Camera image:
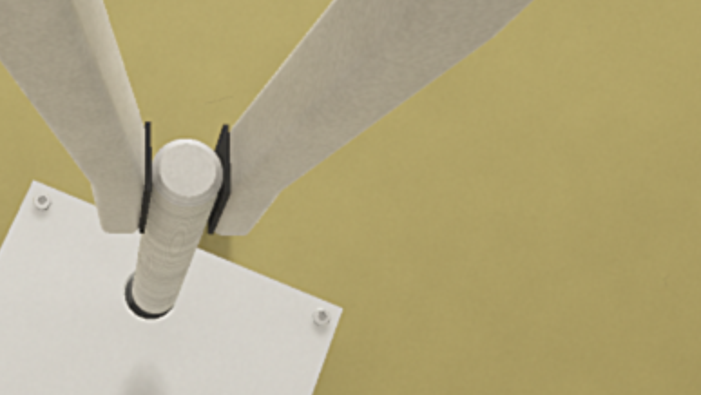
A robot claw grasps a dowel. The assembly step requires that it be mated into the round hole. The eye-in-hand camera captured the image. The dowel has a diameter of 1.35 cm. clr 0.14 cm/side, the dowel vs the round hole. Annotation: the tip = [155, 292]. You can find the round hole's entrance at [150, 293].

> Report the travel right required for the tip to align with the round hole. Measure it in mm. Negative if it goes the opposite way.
-0.5
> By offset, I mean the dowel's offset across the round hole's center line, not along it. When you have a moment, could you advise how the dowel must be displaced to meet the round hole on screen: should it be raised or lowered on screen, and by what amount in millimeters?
Raised, 2.9 mm
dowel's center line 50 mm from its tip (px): [169, 240]
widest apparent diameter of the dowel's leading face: 35 px
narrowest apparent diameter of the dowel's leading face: 34 px
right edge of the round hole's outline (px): [176, 294]
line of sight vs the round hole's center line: 15°
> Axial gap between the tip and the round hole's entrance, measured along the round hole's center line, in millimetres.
Unclear from nearly end-on: probably 0 to 22 mm. A look from the side would settle it.
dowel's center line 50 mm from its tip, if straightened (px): [169, 240]
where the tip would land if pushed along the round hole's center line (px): [152, 302]
